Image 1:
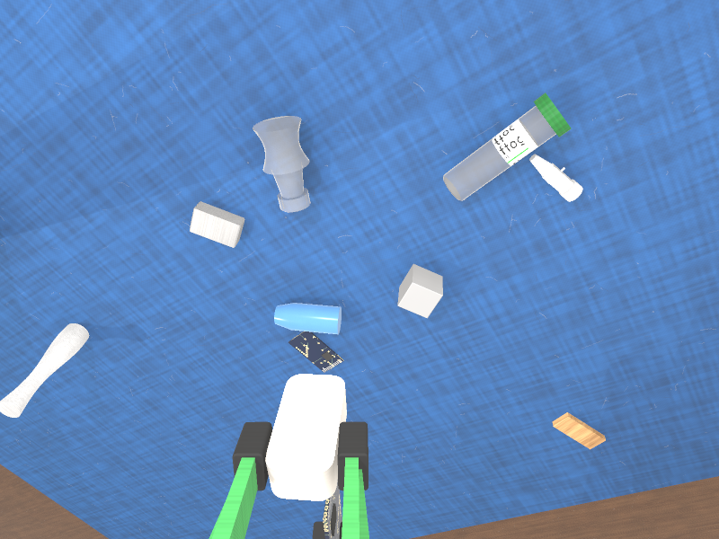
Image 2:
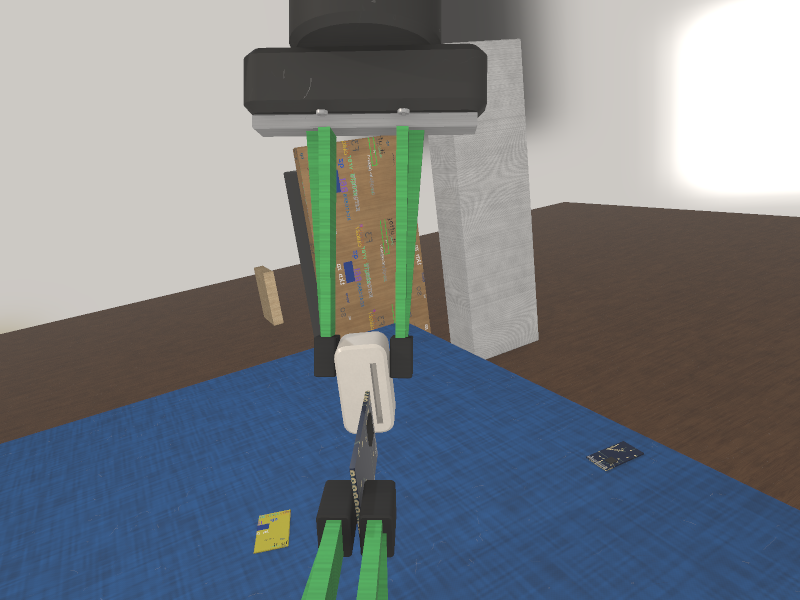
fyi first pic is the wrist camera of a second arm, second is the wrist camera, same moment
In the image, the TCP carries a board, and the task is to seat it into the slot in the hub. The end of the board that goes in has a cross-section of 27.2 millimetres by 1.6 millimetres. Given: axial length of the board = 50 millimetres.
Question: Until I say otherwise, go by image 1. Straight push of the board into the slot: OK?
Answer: Yes. It's lined up and straight, so push it straight in.

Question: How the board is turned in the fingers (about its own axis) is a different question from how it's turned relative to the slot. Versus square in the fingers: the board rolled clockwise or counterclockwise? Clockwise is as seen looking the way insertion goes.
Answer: counterclockwise
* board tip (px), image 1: [330, 484]
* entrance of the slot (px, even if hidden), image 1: [326, 445]
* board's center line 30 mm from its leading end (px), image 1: [334, 527]
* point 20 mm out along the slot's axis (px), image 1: [329, 478]
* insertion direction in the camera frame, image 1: [-0.03, -0.83, -0.55]
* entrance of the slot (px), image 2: [376, 393]
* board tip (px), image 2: [371, 422]
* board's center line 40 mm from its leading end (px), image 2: [361, 488]
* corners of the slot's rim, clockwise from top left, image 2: [369, 363], [375, 363], [383, 423], [377, 423]
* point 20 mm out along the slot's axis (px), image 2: [372, 417]
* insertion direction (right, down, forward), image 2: [0.04, -0.29, 0.96]
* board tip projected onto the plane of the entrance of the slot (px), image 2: [376, 393]
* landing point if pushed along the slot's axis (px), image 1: [326, 445]
